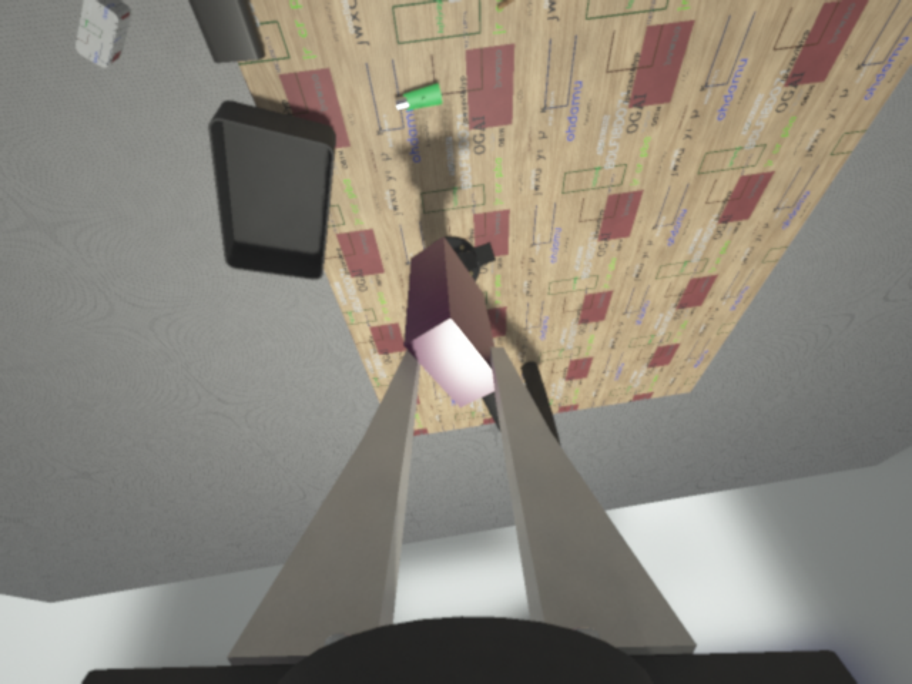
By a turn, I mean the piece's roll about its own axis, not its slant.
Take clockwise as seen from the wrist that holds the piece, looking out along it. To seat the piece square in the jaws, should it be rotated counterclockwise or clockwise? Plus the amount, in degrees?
Clockwise, 32°
